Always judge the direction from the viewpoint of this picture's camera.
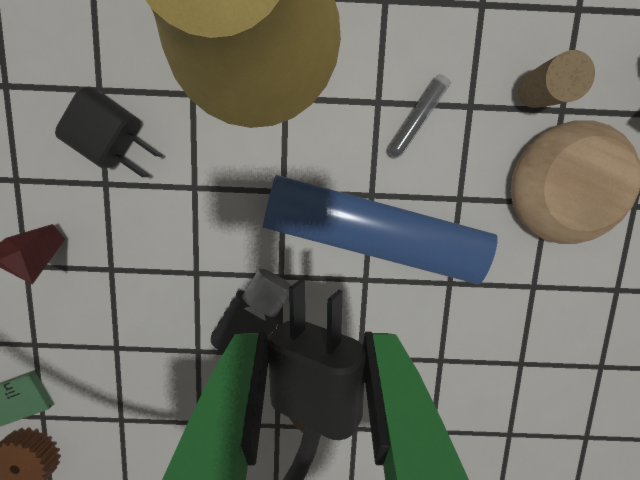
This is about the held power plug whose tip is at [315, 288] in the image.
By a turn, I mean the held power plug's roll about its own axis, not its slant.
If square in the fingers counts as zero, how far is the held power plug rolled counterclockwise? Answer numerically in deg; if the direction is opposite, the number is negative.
-31.0
